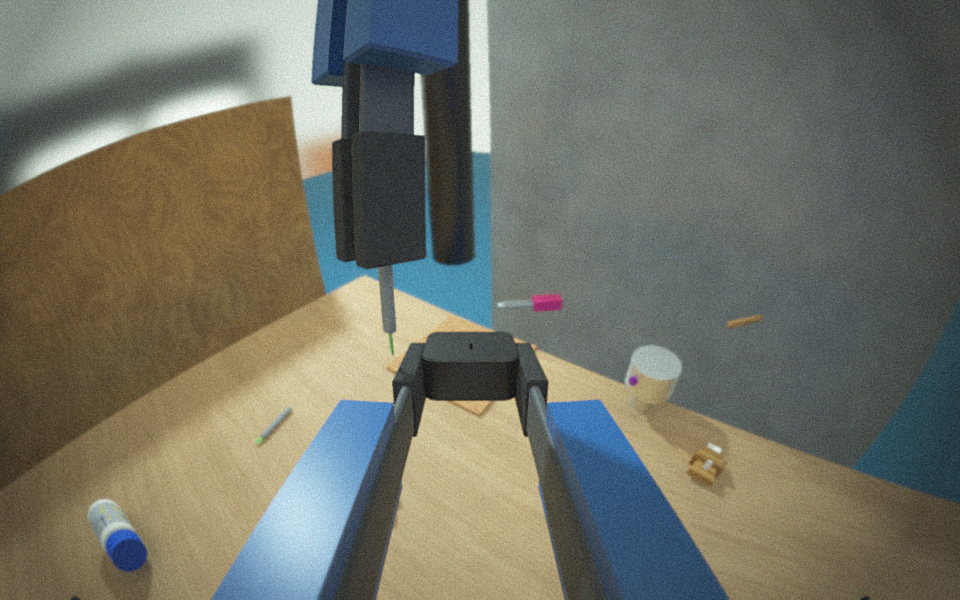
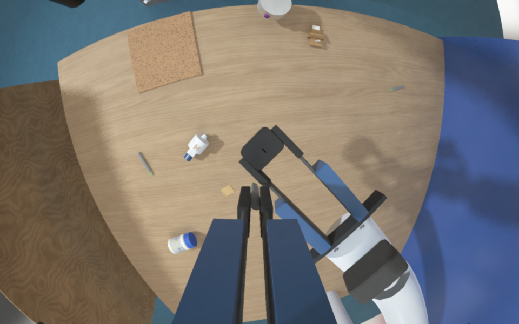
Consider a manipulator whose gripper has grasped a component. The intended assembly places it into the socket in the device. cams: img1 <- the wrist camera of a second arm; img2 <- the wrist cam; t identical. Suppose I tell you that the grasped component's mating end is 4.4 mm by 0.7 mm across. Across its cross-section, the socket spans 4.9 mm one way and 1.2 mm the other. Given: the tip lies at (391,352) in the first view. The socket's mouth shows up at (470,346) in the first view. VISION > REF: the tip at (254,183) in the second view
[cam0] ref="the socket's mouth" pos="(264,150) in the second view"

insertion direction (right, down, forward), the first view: [0.00, 0.96, 0.28]
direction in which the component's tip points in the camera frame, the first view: [0.00, 0.95, 0.30]
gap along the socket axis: 4.1 mm

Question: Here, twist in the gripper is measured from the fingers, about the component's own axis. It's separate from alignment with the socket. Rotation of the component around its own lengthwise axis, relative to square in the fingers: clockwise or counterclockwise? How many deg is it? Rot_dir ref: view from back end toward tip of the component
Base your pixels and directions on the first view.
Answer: Unclear from this view: somewhere between 35° clockwise and 1° clockwise. A closer look or another angle would help.

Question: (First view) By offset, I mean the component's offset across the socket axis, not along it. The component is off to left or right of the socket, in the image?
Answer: Left

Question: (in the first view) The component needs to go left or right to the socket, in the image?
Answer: Right
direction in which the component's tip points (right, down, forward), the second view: [-0.01, -0.19, 0.98]
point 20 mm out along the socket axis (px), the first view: (471,291)

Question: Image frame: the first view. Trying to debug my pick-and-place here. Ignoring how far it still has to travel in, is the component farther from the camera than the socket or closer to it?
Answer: Closer
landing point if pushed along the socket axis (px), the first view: (392,363)
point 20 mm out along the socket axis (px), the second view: (265,154)

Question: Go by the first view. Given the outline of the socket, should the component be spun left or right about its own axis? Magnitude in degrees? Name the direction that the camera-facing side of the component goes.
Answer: Can't tell exactly from this view: probably between 43° left and 9° left. A closer look or another angle would help.
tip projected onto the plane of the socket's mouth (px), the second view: (254,181)
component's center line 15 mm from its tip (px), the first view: (387,308)

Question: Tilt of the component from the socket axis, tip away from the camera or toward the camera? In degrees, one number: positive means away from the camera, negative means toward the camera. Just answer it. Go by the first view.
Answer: +1
